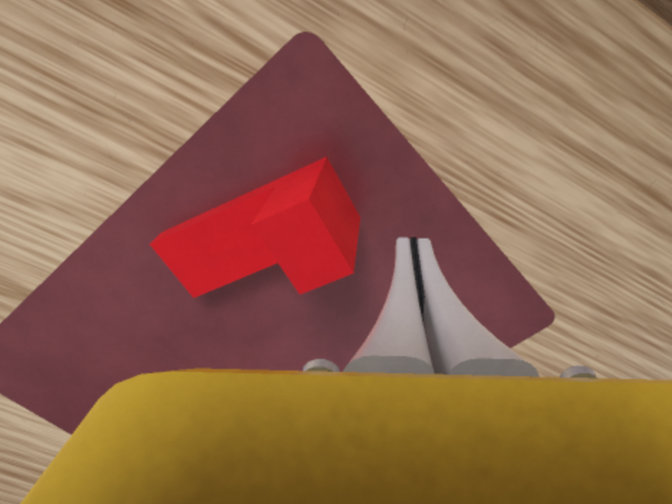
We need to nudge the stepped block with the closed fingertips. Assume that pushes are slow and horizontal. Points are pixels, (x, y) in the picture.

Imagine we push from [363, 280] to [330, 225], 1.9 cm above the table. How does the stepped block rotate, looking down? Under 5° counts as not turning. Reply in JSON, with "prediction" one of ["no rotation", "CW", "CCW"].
{"prediction": "CCW"}
